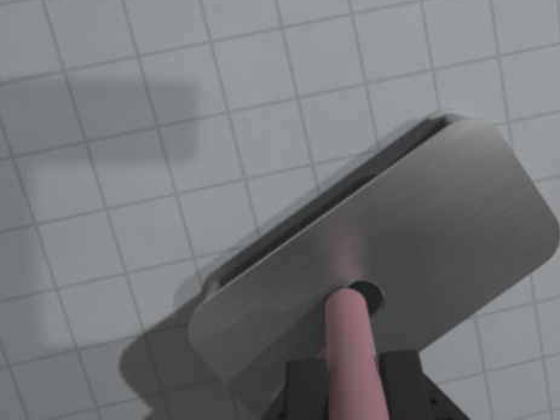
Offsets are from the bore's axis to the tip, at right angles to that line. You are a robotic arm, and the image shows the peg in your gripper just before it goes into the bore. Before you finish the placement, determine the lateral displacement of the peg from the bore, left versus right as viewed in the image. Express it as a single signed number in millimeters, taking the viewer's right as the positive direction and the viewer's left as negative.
-4.9 mm

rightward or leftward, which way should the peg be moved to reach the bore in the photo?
rightward
